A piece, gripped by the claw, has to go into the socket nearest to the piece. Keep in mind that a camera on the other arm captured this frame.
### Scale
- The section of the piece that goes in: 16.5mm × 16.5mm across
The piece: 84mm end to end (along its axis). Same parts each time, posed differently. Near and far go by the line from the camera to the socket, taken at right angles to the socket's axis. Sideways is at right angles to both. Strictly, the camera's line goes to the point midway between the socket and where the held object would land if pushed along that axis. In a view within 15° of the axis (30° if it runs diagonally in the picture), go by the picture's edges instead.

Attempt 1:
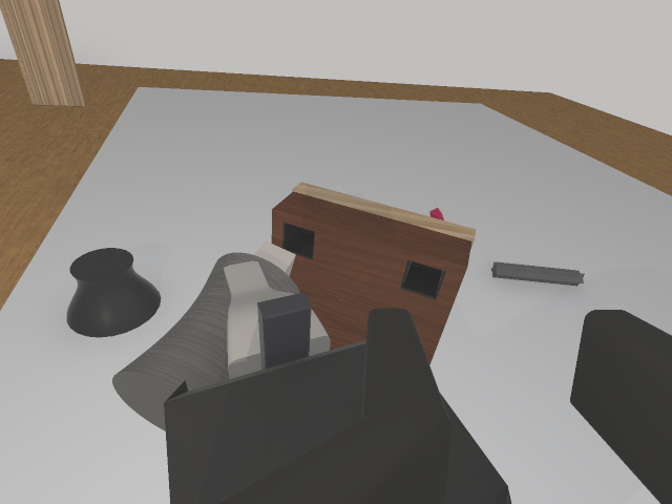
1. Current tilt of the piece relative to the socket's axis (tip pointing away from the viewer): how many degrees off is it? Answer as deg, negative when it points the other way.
-2

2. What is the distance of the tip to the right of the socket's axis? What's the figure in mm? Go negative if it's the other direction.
-1.5

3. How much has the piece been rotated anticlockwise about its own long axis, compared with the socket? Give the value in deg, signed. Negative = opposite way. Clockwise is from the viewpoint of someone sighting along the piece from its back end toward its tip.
-12
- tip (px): [277, 258]
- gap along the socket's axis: 19.1 mm

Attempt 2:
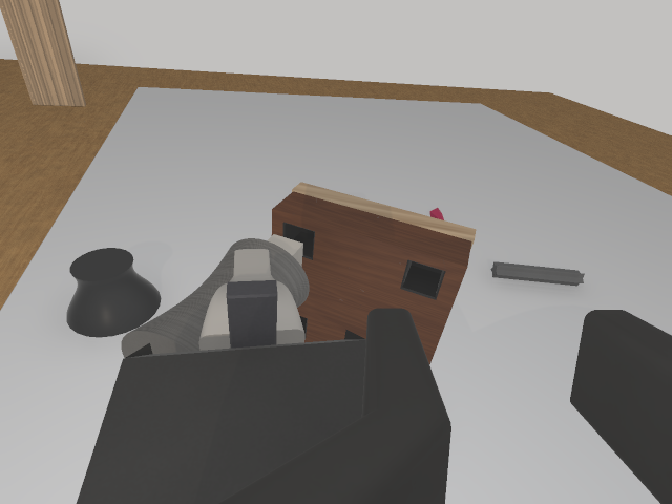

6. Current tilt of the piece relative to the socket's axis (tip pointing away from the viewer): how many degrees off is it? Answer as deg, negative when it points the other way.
0

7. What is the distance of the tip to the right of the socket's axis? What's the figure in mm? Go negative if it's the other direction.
0.0

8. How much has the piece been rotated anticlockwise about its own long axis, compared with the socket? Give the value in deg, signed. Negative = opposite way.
0

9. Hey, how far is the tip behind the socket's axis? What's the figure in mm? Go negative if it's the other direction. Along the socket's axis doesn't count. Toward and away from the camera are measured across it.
0.0
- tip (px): [288, 251]
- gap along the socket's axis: 11.0 mm

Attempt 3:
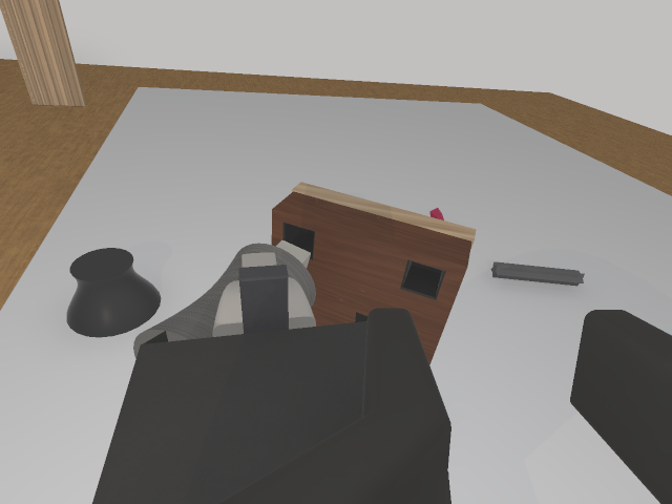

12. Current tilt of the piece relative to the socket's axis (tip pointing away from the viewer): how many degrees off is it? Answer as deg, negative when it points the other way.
+3

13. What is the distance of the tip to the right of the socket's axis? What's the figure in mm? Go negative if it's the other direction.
+4.4

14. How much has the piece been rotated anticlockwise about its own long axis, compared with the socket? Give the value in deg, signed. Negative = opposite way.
-9

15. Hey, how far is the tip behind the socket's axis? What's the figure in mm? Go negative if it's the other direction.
+2.7
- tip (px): [293, 258]
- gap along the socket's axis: 9.4 mm

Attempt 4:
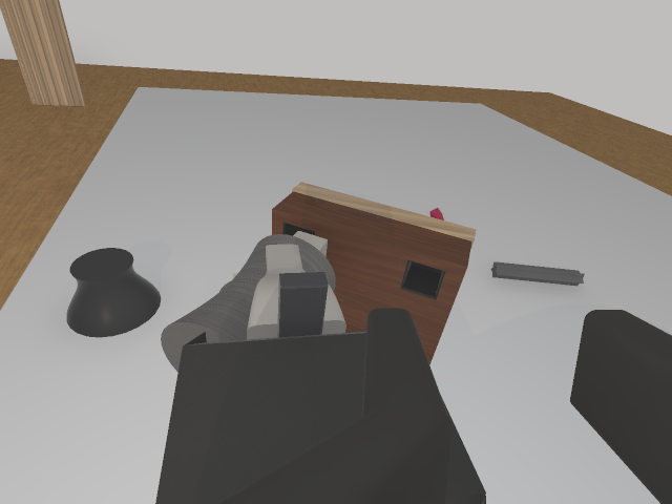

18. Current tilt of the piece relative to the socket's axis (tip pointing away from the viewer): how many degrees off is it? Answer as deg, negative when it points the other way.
0

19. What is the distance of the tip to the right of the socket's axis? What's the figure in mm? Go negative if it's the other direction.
+7.9

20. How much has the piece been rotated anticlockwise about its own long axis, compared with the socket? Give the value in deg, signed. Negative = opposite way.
0
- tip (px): [312, 247]
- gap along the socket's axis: 2.6 mm

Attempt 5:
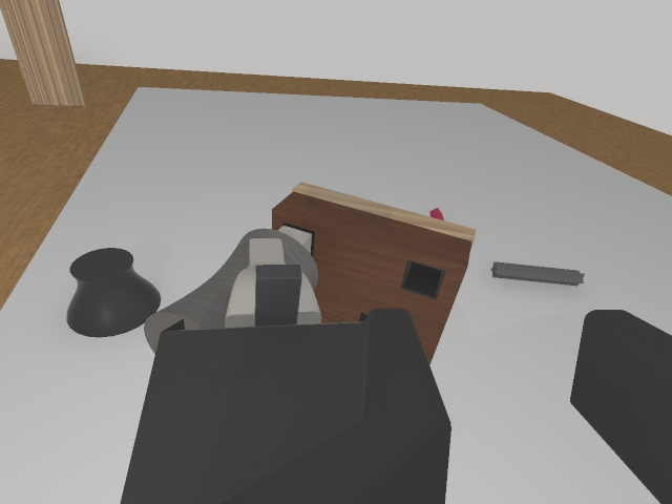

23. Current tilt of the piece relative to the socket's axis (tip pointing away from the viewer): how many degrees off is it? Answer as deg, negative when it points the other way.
0

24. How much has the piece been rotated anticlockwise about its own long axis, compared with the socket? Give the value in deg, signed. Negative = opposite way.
0

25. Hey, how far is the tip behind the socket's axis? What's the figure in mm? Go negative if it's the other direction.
+0.1
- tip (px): [297, 242]
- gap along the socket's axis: 0.8 mm

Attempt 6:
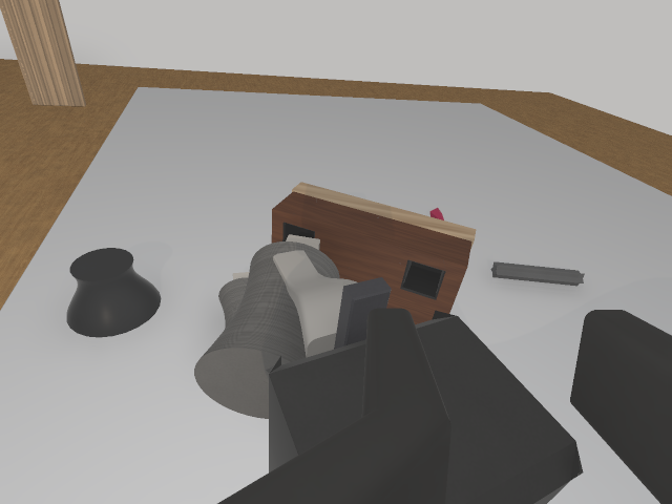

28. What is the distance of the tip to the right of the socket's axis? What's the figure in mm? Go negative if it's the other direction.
+5.1

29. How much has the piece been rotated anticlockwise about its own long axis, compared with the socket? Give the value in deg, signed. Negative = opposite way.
0
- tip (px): [303, 249]
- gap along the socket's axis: 3.6 mm
